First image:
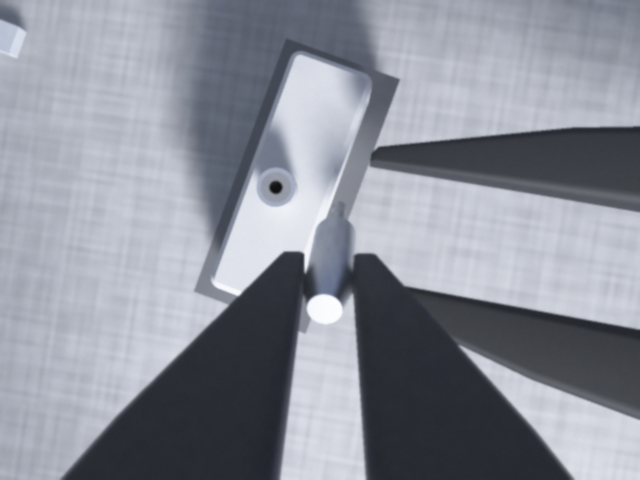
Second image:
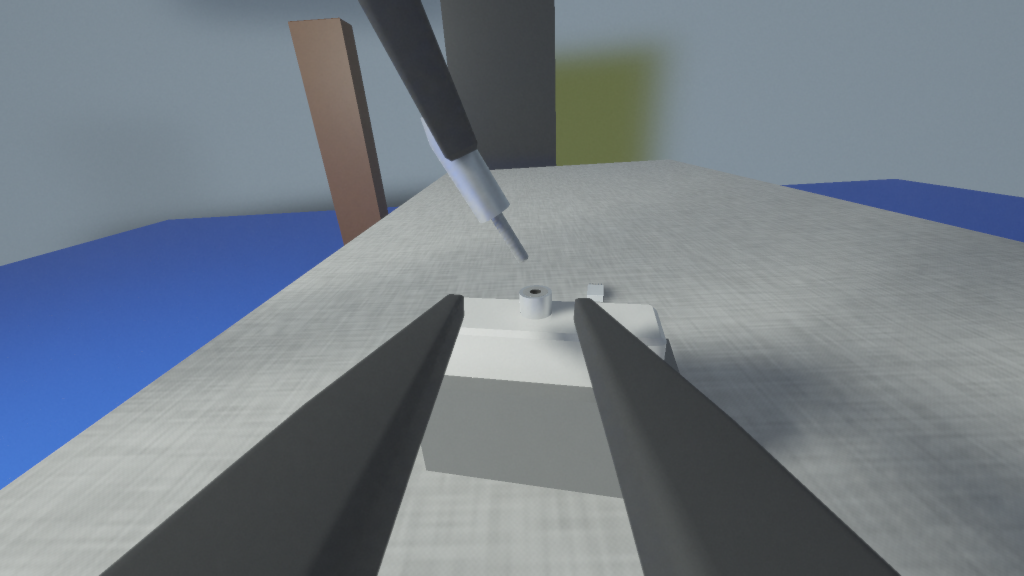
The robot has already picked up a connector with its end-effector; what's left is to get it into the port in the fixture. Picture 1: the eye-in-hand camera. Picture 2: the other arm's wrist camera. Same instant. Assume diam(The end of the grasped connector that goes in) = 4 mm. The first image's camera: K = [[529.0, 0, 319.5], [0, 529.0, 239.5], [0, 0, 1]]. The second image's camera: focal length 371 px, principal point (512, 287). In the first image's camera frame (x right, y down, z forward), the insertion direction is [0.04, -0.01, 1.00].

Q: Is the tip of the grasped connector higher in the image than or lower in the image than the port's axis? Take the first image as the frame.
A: lower
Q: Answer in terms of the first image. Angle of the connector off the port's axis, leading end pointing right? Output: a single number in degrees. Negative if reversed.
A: 3
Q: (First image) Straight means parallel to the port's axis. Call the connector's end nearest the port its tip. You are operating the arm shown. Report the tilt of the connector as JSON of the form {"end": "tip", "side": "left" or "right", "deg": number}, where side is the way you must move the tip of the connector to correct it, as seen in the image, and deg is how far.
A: {"end": "tip", "side": "left", "deg": 3}
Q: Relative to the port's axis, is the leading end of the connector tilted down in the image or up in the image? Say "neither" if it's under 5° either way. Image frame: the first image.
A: up
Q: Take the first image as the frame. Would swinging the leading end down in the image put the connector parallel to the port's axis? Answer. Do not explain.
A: yes
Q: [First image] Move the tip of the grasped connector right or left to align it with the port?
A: left
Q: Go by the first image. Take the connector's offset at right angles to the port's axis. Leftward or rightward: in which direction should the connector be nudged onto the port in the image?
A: Leftward
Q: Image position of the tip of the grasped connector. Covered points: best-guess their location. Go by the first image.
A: (339, 206)
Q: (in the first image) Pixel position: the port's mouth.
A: (275, 187)
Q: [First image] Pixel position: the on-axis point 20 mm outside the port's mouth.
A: (267, 181)
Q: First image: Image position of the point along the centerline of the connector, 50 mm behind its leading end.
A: (324, 306)
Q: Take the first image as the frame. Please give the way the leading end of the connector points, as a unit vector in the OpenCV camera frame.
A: [0.09, -0.47, 0.88]
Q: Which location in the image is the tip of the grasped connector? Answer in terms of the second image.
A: (524, 260)
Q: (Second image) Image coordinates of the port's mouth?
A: (535, 291)
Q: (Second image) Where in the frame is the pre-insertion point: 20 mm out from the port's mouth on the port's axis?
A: (533, 244)
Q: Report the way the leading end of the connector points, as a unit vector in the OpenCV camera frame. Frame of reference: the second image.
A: [0.51, 0.78, 0.36]
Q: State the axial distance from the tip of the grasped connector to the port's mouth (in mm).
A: 21.6 mm
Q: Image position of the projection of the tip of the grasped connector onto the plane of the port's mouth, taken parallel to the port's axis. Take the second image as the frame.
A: (526, 318)
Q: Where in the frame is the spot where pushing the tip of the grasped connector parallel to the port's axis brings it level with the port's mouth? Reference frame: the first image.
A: (340, 209)
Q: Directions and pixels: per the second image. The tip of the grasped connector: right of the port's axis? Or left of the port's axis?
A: left
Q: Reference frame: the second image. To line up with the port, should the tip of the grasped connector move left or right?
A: right
